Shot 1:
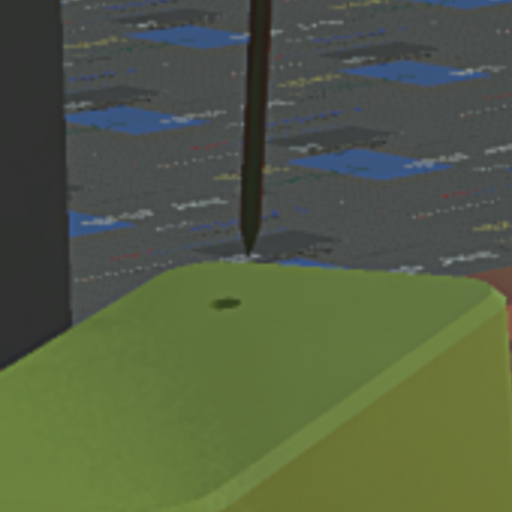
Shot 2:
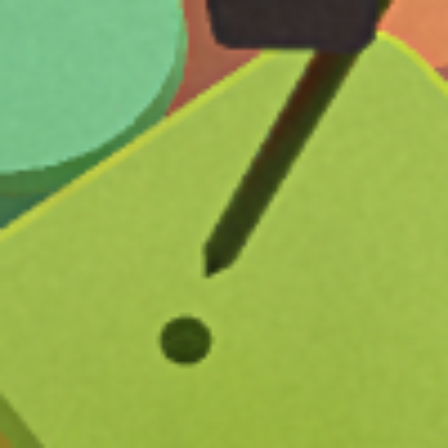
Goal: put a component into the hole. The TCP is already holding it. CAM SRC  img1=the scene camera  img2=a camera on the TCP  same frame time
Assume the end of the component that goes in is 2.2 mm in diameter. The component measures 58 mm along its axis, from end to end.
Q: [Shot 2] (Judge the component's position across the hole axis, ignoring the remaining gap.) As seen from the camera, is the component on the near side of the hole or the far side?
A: far

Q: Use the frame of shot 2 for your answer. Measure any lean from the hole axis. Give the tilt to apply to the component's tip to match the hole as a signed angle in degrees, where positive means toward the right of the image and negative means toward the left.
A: +12.9°

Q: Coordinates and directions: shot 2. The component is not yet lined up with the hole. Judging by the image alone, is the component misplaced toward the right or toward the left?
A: Toward the right

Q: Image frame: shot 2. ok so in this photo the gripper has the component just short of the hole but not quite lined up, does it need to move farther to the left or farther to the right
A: farther to the left

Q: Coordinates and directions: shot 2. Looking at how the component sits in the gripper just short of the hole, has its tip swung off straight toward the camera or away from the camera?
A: Its tip has swung 2.6° toward the camera.

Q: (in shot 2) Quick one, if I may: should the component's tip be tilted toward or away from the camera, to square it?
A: Away

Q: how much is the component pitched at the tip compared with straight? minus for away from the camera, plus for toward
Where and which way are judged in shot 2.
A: +2.6°
